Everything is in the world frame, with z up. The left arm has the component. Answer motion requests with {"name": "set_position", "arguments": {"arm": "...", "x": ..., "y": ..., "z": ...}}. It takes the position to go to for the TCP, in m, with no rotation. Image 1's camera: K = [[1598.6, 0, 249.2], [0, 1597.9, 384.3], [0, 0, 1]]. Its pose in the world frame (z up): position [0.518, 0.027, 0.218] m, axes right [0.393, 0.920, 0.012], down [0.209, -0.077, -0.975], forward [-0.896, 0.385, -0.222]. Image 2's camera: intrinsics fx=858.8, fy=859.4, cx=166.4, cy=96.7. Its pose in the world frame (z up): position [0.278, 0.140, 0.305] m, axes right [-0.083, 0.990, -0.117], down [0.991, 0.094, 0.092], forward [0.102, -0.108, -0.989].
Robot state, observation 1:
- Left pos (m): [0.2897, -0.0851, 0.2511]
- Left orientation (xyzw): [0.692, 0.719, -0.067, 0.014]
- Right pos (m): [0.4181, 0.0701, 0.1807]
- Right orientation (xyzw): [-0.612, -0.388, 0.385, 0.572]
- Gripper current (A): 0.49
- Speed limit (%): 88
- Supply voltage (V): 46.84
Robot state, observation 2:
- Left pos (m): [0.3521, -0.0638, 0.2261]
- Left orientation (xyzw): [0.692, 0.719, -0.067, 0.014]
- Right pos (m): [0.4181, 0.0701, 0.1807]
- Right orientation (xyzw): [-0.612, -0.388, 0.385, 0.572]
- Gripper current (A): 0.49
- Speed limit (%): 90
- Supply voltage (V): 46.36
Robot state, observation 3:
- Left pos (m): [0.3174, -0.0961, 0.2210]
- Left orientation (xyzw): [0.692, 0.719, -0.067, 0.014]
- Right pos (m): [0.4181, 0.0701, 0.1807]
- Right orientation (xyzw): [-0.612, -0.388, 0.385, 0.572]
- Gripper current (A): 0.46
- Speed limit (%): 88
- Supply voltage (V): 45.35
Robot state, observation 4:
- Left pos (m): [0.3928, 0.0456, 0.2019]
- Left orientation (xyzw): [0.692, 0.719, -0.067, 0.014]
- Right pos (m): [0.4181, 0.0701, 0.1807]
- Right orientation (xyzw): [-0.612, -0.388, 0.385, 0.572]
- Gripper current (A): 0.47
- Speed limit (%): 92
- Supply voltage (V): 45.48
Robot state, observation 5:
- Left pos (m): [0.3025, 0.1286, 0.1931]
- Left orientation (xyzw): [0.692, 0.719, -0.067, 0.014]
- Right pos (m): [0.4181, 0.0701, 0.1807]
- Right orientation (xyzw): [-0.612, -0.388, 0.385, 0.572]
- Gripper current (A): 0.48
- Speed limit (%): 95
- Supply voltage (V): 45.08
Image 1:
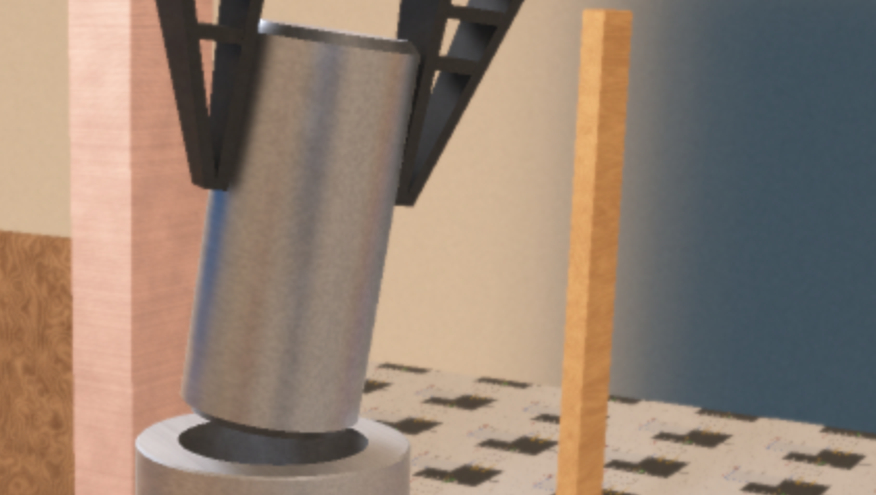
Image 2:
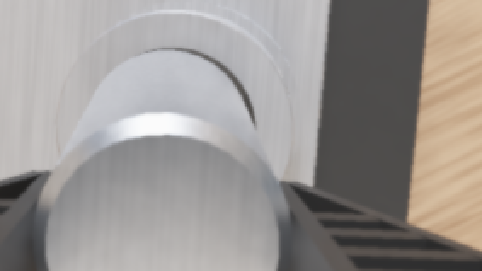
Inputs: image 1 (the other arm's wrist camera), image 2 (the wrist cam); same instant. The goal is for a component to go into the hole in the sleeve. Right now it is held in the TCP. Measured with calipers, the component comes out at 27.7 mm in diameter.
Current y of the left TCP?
0.1286
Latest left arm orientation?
[0.692, 0.719, -0.067, 0.014]
